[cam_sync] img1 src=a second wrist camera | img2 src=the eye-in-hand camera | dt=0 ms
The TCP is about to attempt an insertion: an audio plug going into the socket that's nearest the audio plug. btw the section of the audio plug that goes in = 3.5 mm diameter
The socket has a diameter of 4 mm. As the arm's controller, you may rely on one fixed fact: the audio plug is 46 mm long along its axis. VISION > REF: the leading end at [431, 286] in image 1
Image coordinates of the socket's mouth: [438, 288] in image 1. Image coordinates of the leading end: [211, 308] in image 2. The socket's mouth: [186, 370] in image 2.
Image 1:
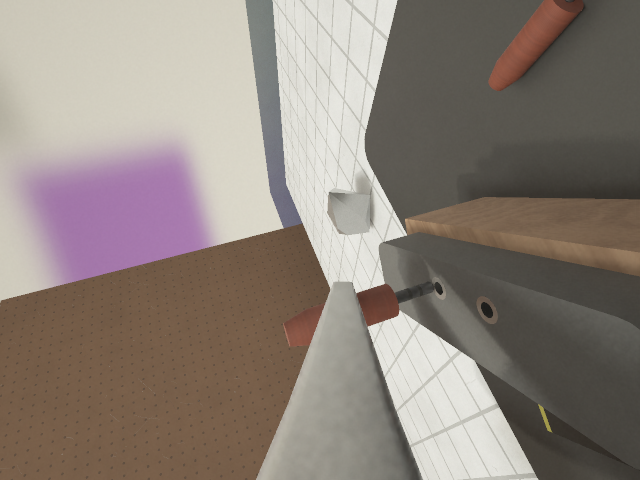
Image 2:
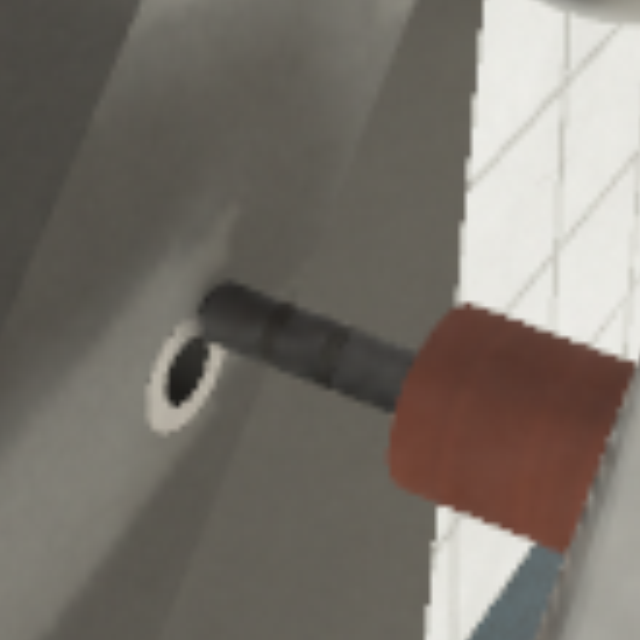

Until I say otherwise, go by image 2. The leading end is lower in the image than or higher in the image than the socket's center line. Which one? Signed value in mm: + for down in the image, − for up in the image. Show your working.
Leading end at [211, 308], socket at [186, 370]
Gap along the axis ≈ 0.2 mm
Pushed straight in, it lands at [208, 307]
Its miss has a component of 67.4 px up in the image
Scale that way ≈ 19.08 px/mm
Offset = 67.4 / 19.08 = 3.5 mm
So: -3.5
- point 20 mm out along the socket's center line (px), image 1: [377, 309]
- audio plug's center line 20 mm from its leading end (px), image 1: [372, 306]
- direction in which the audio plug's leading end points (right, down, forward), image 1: [0.94, -0.26, 0.24]
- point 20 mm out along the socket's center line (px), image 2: [516, 503]
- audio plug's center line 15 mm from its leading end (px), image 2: [455, 402]
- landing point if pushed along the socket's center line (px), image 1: [432, 286]
